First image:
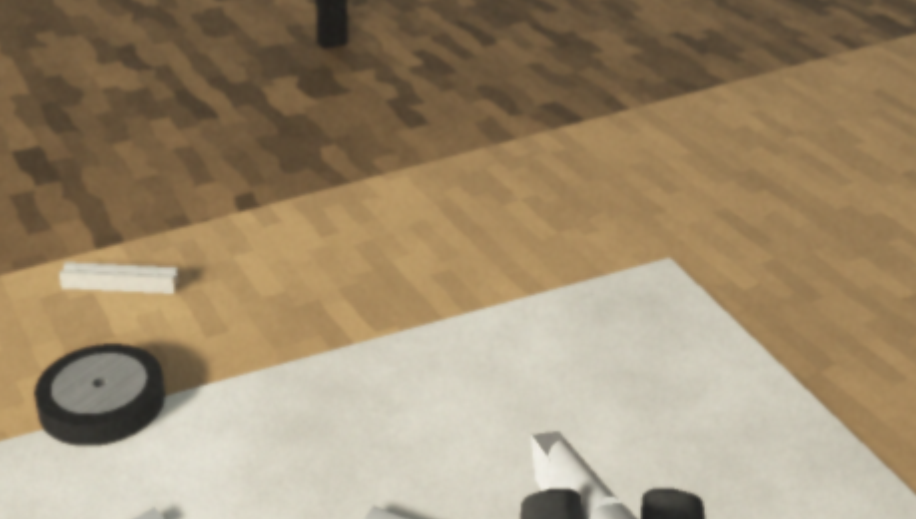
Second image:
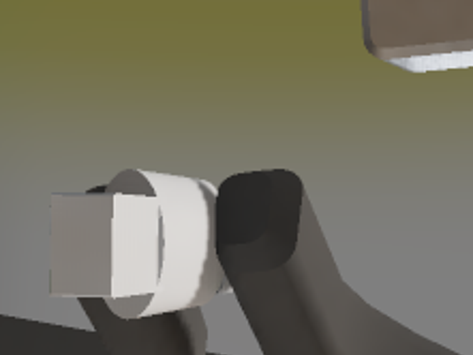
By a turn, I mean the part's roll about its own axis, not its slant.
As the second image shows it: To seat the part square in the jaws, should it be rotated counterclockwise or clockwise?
counterclockwise
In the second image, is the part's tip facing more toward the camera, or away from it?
toward
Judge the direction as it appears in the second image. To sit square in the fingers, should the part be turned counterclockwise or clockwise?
counterclockwise
